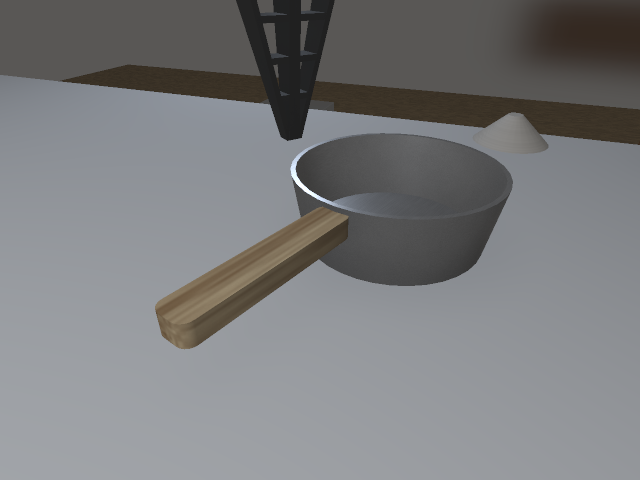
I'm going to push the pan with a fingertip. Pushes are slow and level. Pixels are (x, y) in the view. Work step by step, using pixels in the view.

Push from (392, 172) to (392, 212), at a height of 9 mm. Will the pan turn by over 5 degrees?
Center of mass: (388, 214)
Looking along the push, its line passes 4 mm left of the center of mass.
That leaves almost no lever to turn it.
Answer: No.
